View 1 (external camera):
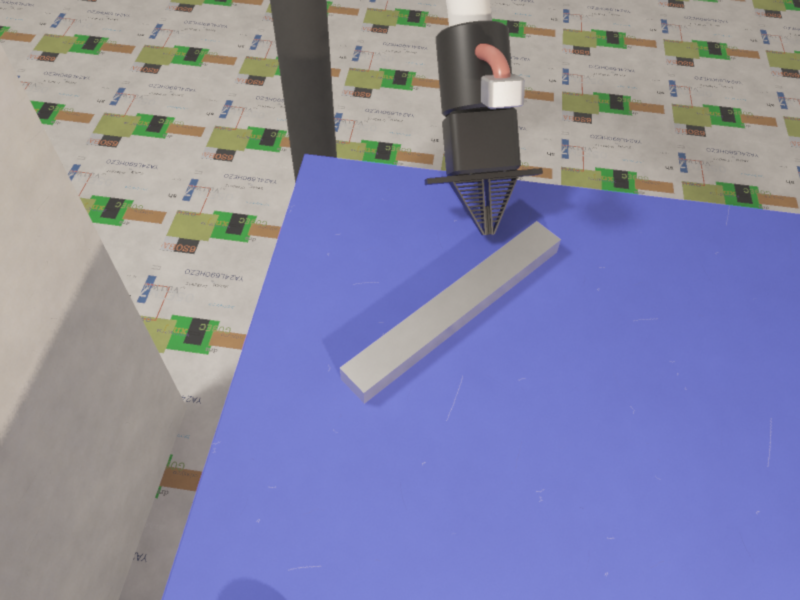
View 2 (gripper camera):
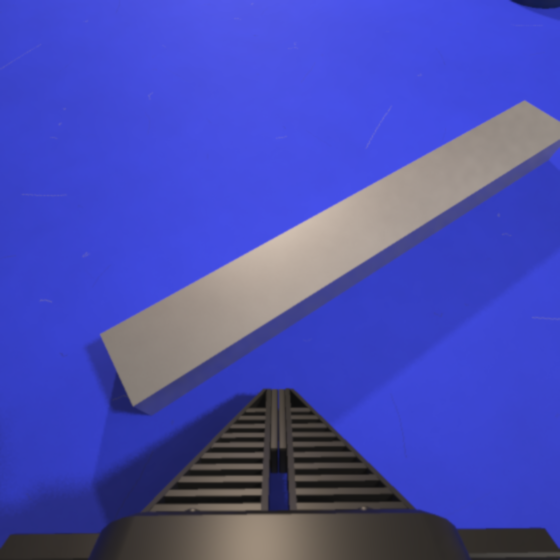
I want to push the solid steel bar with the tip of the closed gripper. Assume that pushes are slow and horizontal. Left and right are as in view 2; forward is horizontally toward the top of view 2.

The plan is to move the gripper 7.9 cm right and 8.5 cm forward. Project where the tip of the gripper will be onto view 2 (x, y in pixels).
[437, 221]

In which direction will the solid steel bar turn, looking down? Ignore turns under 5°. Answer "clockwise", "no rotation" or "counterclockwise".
no rotation

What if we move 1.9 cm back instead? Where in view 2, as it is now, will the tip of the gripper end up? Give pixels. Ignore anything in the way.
[278, 456]

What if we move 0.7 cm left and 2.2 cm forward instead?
[262, 343]
